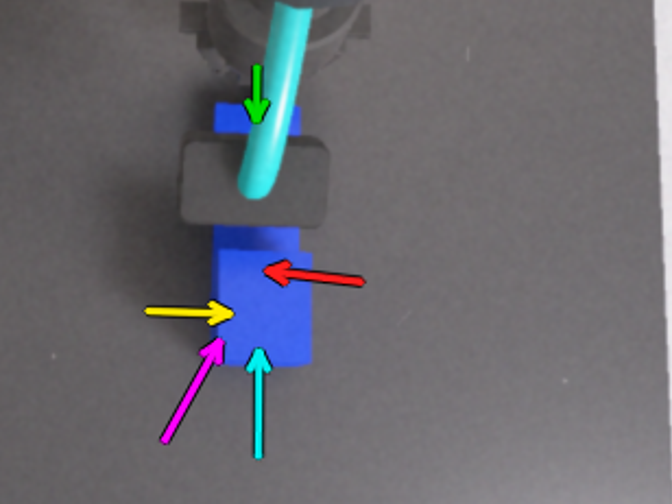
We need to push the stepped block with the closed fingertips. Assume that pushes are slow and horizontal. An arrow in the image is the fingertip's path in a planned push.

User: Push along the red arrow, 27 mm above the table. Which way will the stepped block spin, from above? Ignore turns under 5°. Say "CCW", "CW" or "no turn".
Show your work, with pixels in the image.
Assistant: The push goes from [360, 281] to [268, 271].
In the image, it goes mostly left.
The center of mass is at [257, 273].
The push's line passes through the center of mass.
Pushing left, through the center of mass, slides it with almost no turn.
Answer: no turn
